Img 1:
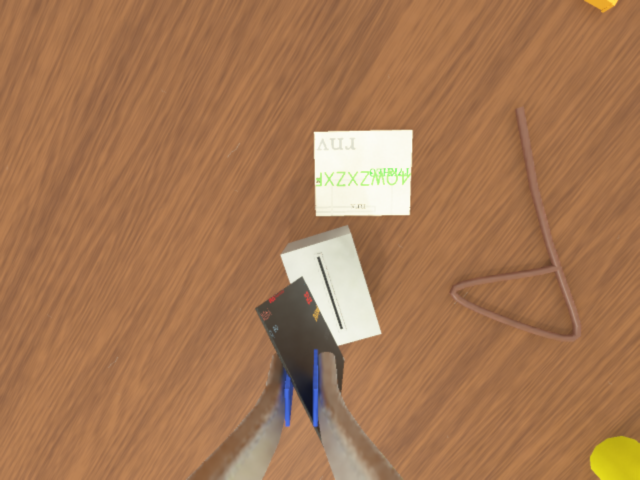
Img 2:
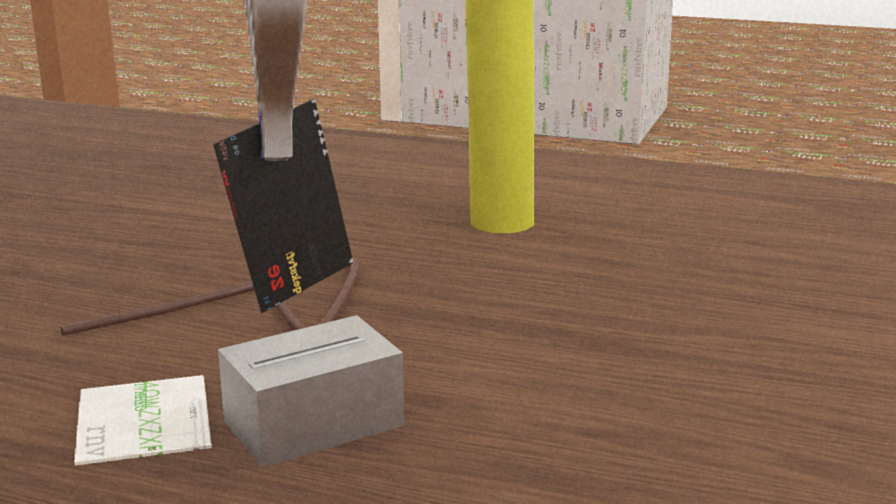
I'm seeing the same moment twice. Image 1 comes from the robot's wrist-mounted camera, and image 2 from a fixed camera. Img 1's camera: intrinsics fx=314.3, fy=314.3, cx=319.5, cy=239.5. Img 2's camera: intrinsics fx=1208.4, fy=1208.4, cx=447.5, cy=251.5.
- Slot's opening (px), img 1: (330, 293)
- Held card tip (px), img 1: (322, 317)
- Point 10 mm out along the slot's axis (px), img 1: (330, 299)
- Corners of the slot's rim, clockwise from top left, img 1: (316, 257), (319, 256), (343, 328), (340, 329)
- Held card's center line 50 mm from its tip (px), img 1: (310, 346)
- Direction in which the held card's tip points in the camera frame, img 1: [0.11, 0.00, 0.99]
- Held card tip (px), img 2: (308, 287)
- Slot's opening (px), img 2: (307, 350)
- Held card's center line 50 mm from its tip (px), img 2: (284, 193)
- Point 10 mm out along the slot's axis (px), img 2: (306, 331)
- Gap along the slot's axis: 34.9 mm
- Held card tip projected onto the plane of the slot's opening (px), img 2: (312, 353)
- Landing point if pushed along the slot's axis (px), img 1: (324, 296)
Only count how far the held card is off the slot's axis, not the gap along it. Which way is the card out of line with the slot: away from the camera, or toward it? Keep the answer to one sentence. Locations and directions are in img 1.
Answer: It is out of line away from the camera.
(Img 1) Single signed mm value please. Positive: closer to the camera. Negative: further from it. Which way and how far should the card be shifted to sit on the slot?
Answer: 1.8
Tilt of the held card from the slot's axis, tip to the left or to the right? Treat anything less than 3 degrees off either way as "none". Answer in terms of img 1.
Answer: Right
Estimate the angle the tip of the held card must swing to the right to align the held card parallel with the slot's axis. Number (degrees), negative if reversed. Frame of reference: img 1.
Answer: -5
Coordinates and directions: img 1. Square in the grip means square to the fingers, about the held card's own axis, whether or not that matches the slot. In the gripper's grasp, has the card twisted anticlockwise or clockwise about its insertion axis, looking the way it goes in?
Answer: Anticlockwise
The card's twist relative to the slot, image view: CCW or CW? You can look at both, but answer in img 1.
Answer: CCW
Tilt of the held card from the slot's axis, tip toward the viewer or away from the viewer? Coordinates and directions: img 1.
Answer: Away
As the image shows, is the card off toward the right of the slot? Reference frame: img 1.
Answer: No
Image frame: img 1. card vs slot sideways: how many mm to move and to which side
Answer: 4.3 mm, right
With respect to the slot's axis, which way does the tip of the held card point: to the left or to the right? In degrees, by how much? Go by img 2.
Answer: Right, 10 degrees
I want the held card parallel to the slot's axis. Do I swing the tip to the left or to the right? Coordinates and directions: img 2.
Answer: Left
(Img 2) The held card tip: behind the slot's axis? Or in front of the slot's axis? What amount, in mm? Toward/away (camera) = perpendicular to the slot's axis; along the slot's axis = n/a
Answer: In front, 4.2 mm
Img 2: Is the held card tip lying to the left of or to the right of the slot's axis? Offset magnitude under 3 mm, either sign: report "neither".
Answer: neither
